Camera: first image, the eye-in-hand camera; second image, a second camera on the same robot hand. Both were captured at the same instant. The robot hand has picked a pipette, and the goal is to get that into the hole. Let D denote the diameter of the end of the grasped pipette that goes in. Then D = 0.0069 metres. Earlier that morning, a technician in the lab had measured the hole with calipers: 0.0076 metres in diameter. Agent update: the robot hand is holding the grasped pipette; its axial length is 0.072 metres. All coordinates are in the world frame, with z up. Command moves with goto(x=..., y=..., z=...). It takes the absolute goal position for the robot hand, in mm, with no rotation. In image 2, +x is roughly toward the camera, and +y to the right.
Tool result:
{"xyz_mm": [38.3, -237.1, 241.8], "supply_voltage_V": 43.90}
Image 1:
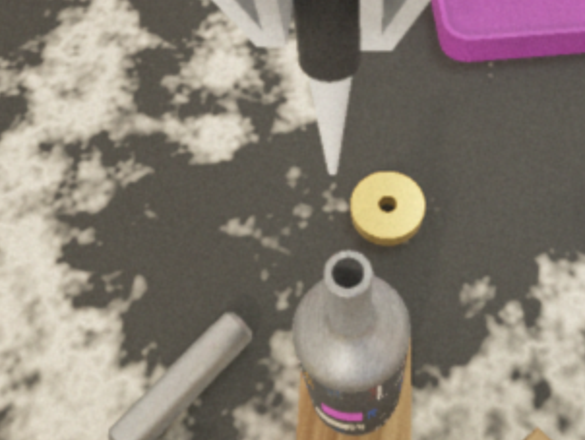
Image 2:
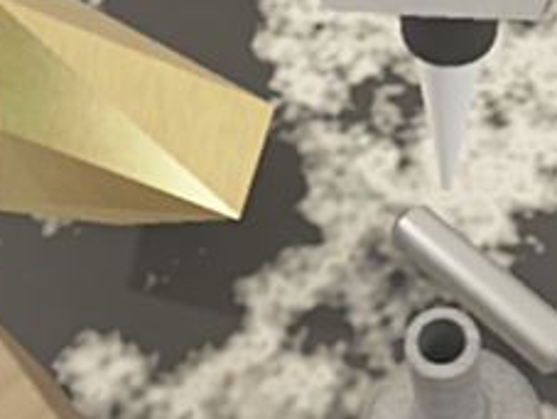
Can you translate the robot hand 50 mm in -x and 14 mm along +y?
goto(x=-11.7, y=-223.1, z=241.8)
